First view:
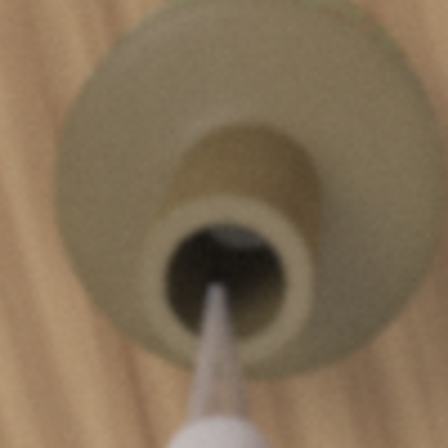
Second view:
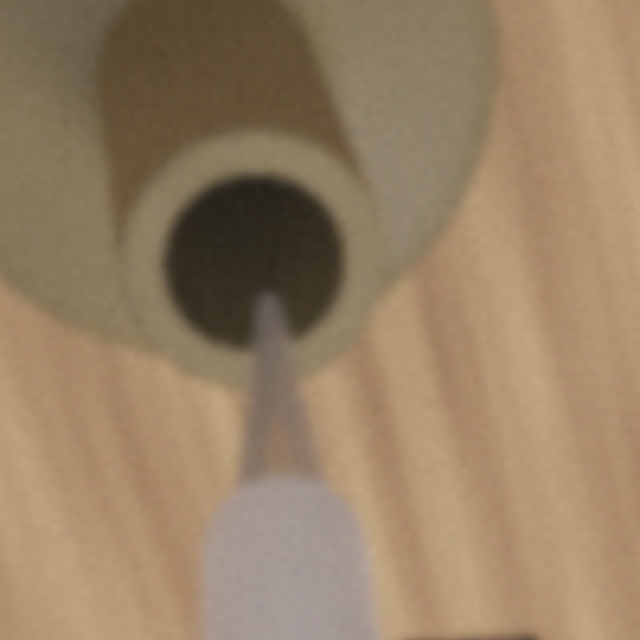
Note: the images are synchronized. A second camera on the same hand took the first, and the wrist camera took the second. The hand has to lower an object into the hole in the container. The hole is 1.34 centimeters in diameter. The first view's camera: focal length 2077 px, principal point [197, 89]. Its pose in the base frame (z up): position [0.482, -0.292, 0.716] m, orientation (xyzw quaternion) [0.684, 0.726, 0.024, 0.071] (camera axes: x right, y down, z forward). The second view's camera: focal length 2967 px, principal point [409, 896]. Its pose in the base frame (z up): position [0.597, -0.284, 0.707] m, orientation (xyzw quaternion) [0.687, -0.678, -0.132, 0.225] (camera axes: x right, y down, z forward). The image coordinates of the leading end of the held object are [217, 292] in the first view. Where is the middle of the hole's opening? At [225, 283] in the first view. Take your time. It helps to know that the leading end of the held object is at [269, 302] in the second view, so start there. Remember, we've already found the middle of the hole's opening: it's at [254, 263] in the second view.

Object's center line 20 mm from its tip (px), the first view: [218, 351]
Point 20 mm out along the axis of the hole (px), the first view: [213, 329]
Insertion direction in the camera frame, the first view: [0.07, -0.13, 0.99]
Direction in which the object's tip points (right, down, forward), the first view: [0.01, -0.18, 0.98]
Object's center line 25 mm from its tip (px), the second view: [276, 410]
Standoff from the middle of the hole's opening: 6.9 mm
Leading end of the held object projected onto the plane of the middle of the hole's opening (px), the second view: [261, 272]
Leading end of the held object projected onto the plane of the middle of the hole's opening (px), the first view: [221, 277]
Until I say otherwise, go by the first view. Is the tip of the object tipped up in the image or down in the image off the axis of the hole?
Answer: Up
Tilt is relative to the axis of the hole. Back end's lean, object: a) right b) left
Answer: a
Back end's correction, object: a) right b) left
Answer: b
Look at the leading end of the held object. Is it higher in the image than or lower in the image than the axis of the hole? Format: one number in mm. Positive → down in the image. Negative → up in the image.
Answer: -0.6
